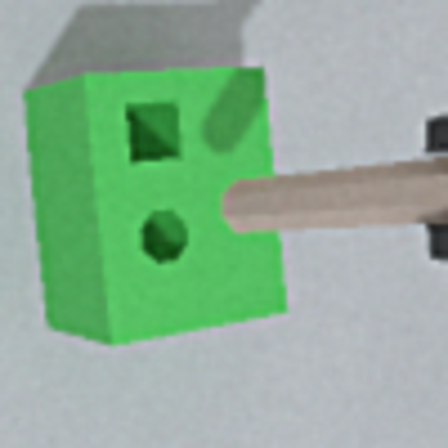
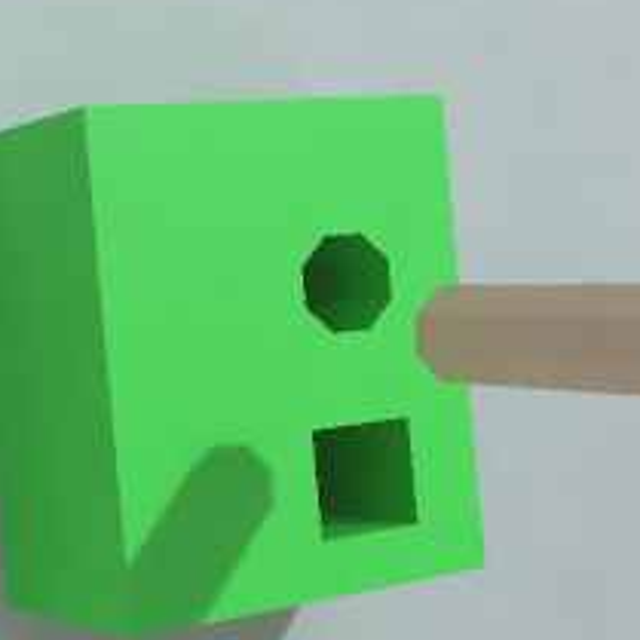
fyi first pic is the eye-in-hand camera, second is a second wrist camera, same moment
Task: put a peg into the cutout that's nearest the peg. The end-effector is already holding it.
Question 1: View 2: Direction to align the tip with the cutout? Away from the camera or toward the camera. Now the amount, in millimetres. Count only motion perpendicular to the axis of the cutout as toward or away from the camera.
3.2 mm away
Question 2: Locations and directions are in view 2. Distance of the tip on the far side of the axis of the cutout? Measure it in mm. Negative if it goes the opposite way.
-3.2
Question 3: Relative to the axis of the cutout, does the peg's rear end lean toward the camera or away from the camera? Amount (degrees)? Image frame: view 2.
1 degree toward
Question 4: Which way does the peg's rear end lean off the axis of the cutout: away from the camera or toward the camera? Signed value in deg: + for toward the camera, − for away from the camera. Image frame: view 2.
1
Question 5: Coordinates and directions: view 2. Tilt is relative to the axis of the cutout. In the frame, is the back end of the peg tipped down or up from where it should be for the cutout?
down
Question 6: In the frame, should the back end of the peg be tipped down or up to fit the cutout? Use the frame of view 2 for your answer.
up
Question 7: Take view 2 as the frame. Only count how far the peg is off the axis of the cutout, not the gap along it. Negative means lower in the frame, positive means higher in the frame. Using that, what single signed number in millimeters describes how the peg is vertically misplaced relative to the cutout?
-6.5 mm
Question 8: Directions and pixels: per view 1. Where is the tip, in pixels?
x=243, y=206
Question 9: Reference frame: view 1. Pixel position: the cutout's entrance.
x=164, y=236
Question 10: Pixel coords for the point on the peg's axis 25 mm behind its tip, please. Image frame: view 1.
x=317, y=200
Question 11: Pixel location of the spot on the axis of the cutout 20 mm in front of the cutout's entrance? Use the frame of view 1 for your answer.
x=208, y=238
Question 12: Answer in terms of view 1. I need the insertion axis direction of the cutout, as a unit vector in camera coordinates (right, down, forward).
[-0.60, 0.06, 0.80]
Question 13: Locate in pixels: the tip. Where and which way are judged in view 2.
x=456, y=333
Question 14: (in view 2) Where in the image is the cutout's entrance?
x=347, y=283
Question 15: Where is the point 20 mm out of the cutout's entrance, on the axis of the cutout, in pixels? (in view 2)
x=434, y=275
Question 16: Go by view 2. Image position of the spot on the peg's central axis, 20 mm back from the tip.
x=559, y=336
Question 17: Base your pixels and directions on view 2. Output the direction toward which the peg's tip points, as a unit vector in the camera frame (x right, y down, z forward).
[-0.58, 0.02, 0.81]
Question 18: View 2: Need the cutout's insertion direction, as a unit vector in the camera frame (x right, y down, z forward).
[-0.60, 0.06, 0.80]
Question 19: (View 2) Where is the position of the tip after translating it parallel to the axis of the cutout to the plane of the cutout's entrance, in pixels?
x=326, y=339
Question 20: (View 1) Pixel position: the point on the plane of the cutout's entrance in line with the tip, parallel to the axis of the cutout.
x=175, y=206
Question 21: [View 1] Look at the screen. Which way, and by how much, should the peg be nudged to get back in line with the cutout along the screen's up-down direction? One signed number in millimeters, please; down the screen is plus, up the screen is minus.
+6.8 mm
